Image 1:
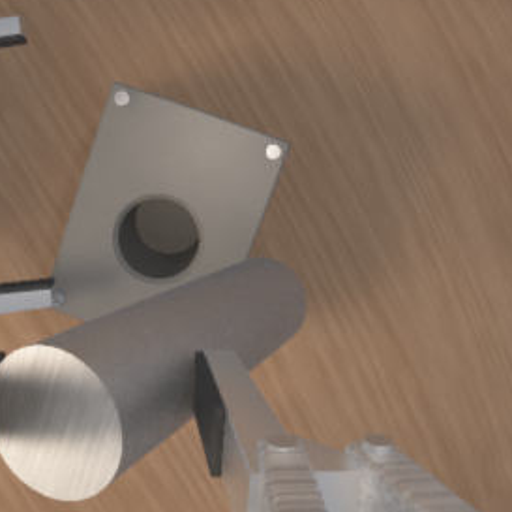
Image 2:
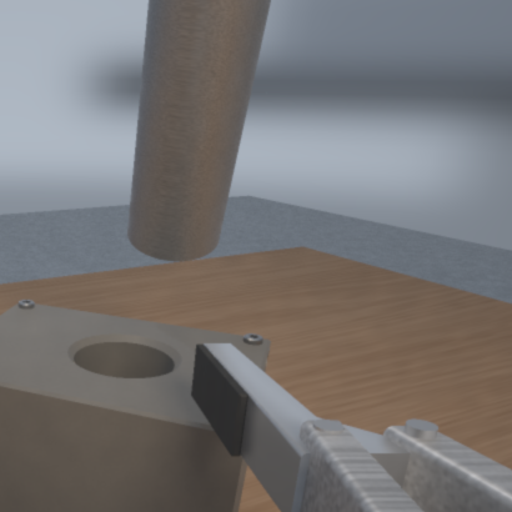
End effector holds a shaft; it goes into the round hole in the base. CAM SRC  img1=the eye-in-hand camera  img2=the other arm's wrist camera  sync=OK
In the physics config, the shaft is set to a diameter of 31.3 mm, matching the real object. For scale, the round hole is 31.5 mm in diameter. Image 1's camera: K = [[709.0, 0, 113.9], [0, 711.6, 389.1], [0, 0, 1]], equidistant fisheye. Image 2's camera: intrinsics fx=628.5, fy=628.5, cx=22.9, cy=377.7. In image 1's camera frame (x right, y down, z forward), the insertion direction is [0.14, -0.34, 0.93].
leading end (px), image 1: x=263, y=302
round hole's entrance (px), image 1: x=158, y=239
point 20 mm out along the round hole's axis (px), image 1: x=153, y=247
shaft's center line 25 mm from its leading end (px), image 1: x=238, y=316
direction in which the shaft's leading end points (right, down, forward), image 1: [0.50, -0.29, 0.82]
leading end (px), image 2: x=172, y=234
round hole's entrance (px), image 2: x=124, y=354
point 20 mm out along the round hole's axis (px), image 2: x=129, y=293
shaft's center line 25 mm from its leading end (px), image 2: x=183, y=167
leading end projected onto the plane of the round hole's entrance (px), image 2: x=163, y=315
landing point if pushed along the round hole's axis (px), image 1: x=258, y=284

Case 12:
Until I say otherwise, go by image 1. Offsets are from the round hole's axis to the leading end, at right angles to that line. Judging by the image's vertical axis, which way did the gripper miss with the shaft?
Down

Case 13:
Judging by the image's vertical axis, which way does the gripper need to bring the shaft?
Up

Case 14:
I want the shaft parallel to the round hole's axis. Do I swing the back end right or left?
right

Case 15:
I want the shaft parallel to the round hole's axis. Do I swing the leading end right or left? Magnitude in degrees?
22 degrees left

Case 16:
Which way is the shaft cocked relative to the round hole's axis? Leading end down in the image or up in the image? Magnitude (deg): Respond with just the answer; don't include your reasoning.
1 degree down
